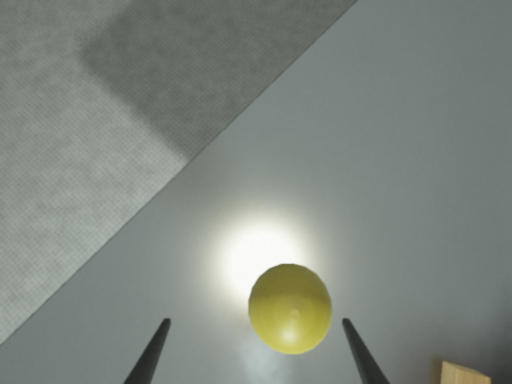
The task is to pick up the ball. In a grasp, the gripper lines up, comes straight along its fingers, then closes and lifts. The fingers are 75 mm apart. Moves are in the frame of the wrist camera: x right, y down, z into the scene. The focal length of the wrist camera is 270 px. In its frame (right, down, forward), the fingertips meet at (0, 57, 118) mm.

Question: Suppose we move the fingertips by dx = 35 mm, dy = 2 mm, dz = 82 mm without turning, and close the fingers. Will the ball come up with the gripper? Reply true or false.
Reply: false

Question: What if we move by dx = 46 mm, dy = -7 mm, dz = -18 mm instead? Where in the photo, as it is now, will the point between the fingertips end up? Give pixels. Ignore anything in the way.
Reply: (380, 324)

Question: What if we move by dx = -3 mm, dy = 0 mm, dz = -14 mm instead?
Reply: (248, 337)

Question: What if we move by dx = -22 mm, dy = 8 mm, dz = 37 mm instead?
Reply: (217, 303)

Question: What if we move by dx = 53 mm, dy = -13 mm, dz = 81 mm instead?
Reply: (327, 250)
